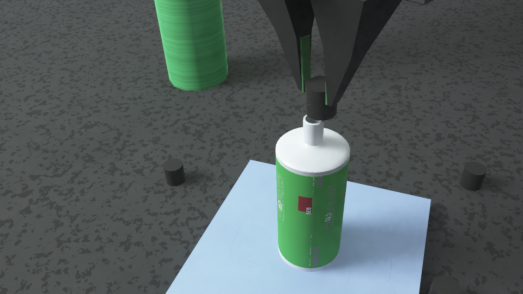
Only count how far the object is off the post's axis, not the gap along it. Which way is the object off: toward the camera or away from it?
Away from the camera, 2 mm.
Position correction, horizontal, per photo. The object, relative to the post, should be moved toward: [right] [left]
Left
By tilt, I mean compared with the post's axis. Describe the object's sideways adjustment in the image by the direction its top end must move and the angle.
Right, 3°
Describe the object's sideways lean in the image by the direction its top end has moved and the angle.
Left, 3°
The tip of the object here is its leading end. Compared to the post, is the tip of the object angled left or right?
Right.
